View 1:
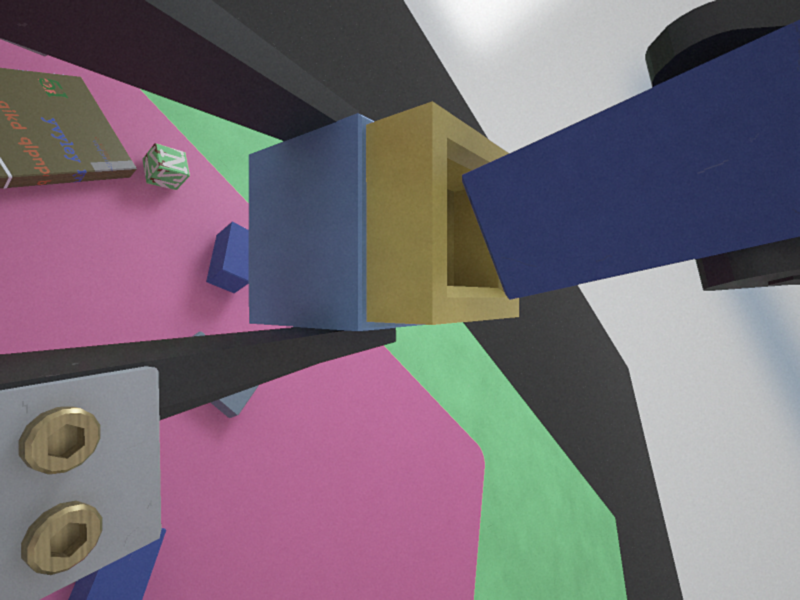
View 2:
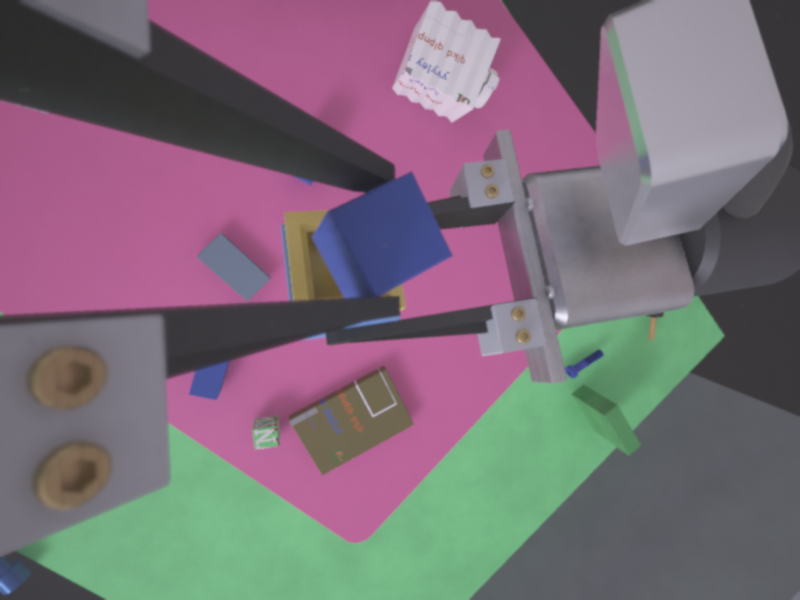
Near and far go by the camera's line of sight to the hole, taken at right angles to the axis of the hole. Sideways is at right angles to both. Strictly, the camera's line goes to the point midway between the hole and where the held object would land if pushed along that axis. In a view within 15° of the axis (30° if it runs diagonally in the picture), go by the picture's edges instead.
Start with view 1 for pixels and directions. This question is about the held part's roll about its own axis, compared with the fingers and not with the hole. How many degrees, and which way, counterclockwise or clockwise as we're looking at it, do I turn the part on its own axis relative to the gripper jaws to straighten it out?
26 degrees clockwise
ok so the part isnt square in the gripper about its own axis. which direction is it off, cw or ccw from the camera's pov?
ccw
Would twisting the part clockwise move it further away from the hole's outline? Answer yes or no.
No
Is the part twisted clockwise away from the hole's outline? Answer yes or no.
No
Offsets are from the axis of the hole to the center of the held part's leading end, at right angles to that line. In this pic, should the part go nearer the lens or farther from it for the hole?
Farther
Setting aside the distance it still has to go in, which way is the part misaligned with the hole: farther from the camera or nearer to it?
Nearer
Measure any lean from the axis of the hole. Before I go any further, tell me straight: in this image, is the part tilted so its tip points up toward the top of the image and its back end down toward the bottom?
No
